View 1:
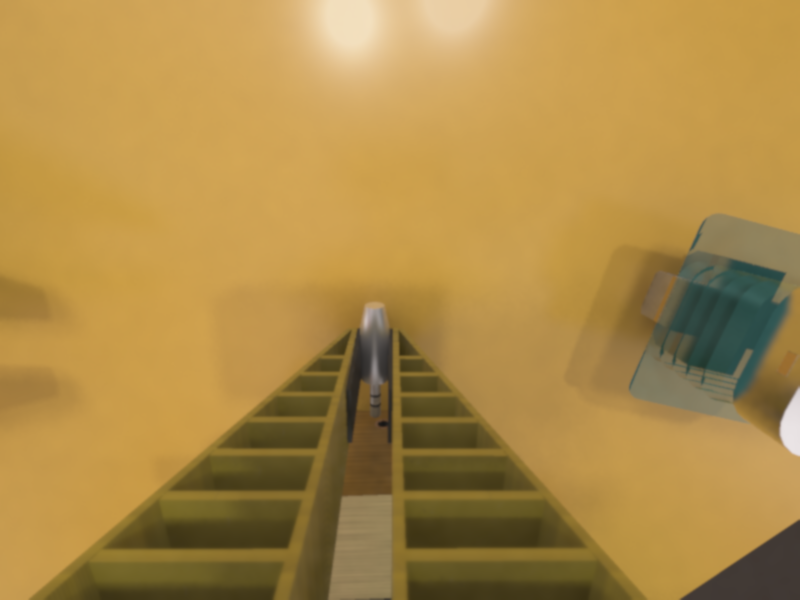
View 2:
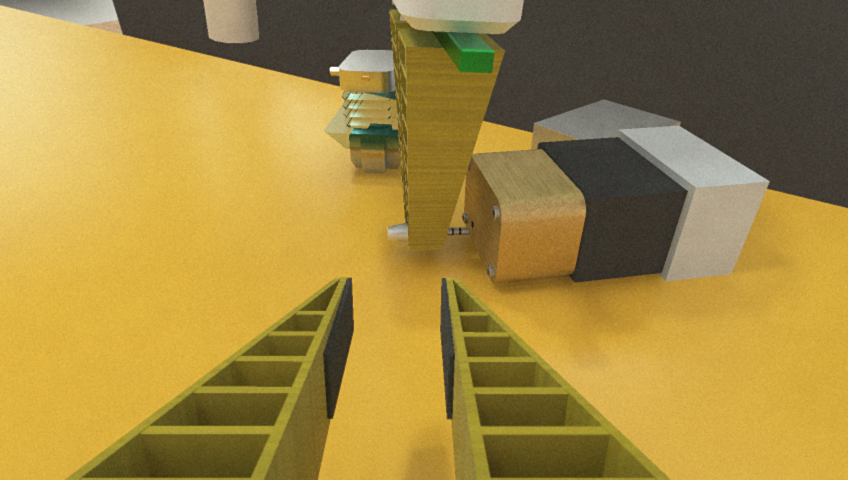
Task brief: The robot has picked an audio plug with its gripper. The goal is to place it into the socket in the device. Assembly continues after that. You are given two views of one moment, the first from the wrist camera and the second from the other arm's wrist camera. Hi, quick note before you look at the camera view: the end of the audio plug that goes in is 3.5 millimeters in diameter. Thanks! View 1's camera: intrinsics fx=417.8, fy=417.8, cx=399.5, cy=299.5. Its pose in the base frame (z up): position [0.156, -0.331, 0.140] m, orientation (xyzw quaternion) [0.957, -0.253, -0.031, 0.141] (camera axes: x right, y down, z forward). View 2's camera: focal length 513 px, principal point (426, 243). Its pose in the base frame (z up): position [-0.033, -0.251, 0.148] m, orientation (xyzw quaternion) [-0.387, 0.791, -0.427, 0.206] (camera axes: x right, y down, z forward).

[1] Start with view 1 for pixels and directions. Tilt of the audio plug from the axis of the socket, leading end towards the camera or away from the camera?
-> away
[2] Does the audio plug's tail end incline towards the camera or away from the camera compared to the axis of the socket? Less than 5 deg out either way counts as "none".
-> none
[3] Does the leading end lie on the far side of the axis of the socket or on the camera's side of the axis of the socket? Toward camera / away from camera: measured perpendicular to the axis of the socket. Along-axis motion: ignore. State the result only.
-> far side
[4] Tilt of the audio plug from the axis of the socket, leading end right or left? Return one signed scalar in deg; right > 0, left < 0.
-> -2
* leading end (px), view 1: (375, 415)
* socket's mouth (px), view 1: (383, 423)
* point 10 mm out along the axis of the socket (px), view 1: (382, 396)
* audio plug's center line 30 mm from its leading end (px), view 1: (374, 330)
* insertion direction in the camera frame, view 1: [0.03, 0.96, 0.29]
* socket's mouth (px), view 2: (472, 224)
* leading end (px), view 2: (469, 231)
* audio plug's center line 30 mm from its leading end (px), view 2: (405, 232)
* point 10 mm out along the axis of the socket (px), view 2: (451, 226)
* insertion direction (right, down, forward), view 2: [0.98, -0.09, 0.15]
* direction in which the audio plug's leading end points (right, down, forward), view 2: [0.99, -0.03, 0.14]
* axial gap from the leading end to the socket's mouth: 2.0 mm
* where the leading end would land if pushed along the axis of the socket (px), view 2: (473, 230)
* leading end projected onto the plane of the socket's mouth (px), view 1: (375, 421)
